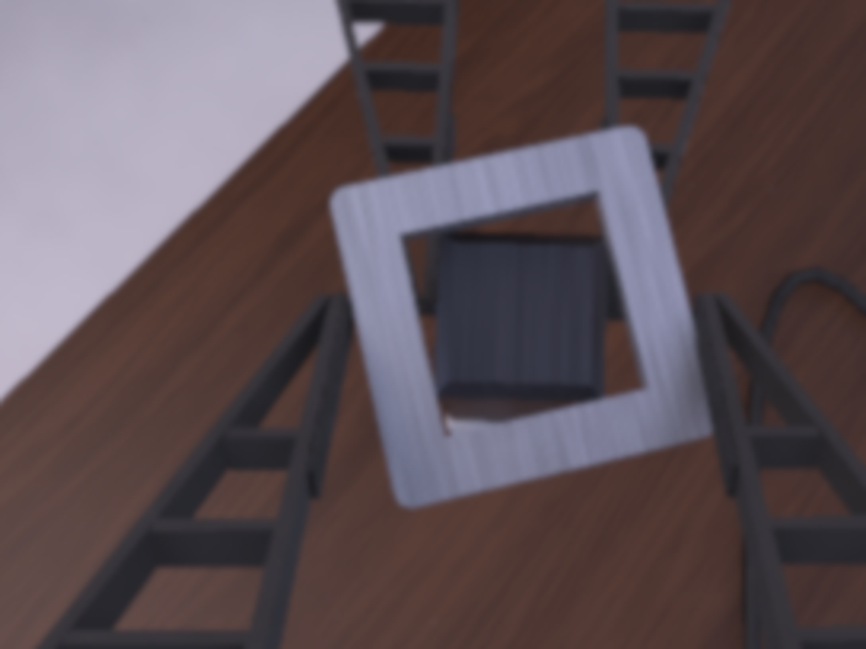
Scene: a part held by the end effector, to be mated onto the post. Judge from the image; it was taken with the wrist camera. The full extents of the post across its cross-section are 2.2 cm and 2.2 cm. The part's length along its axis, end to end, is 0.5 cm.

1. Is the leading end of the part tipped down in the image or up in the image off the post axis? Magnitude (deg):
0 degrees
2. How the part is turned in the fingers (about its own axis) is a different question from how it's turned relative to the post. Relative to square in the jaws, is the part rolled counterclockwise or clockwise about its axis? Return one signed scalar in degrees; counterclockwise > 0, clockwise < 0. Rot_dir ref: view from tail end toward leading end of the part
13
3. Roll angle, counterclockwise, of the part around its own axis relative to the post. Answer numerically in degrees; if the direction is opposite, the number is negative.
15
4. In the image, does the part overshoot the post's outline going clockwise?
No.
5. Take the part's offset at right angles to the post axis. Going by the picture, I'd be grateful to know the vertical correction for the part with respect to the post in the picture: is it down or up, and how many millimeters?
Up, 0.8 mm
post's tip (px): (521, 313)
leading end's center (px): (521, 316)
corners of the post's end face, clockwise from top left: (453, 242), (592, 246), (590, 384), (448, 381)
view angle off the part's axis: 9 degrees
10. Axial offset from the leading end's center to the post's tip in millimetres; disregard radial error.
Unclear when looking along the axis: roughly 0 to 9 mm. A side view would help.
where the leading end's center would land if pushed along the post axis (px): (521, 319)
